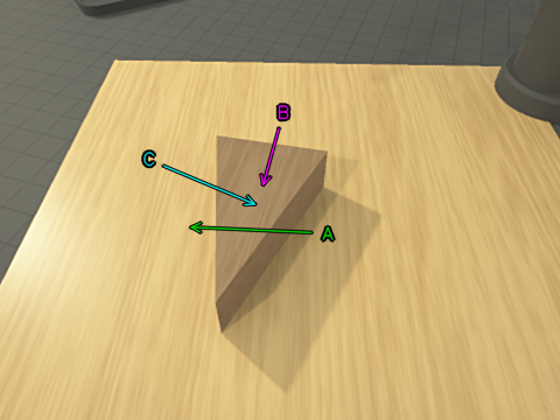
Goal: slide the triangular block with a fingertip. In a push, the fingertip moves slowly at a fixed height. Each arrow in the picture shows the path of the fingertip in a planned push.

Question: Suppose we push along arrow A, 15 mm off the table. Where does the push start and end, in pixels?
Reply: From [311, 232] to [191, 227]

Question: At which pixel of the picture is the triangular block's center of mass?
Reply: [257, 204]

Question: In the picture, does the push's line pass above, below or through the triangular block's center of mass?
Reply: Below it

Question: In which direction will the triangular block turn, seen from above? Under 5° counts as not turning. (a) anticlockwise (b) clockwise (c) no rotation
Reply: b
